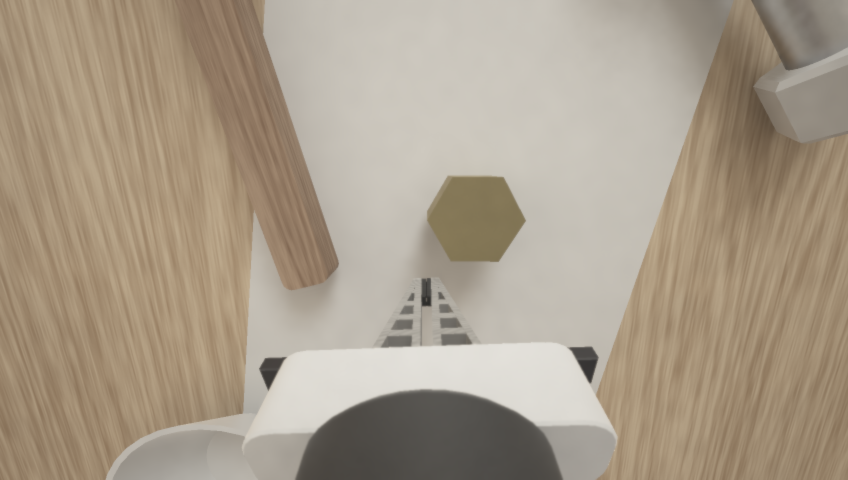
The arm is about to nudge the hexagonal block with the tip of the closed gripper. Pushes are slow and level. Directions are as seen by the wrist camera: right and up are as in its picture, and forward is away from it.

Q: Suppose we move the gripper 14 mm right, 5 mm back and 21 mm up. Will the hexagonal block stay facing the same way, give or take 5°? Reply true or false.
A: true
